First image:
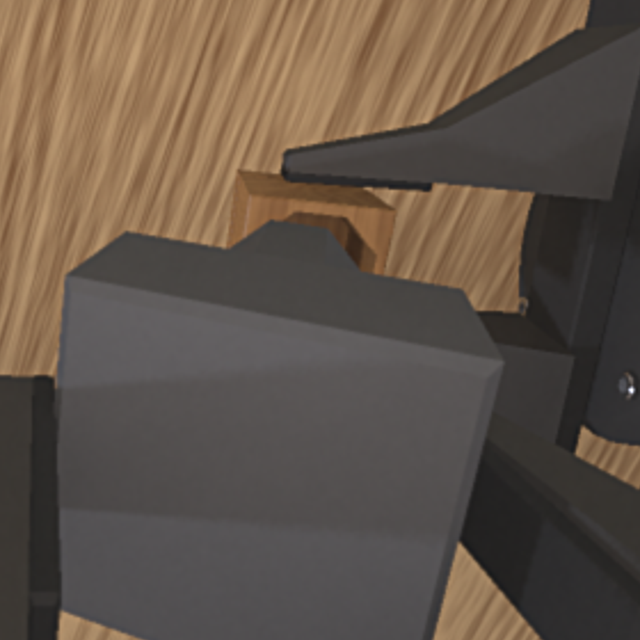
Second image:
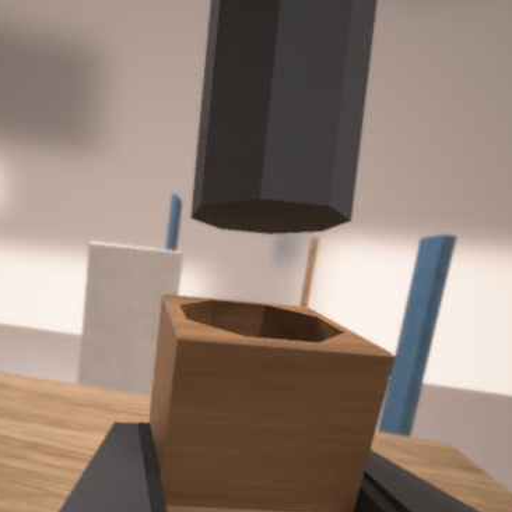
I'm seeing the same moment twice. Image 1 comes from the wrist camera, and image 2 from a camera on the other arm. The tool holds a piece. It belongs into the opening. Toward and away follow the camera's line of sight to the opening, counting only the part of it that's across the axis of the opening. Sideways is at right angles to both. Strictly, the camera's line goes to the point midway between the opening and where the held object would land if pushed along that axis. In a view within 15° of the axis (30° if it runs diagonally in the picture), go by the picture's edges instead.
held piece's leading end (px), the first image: (288, 287)
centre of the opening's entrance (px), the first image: (310, 271)
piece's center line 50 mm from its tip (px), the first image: (252, 429)
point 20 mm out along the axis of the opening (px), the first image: (333, 309)
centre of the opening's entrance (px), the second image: (257, 317)
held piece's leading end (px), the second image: (266, 219)
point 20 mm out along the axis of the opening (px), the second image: (282, 171)
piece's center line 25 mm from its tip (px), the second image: (284, 46)
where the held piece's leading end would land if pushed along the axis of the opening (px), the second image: (251, 309)
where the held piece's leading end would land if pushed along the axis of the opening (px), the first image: (277, 263)
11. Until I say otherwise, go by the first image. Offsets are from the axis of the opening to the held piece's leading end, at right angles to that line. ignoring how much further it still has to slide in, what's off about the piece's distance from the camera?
it's too close
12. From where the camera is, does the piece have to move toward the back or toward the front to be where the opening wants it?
back
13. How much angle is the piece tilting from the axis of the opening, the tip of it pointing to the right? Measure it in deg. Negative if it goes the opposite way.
+10
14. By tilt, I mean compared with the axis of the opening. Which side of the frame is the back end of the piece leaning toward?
Left
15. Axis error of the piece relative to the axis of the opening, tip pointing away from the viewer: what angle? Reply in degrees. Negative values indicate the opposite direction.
+7
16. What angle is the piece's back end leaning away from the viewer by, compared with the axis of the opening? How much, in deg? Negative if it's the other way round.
-7
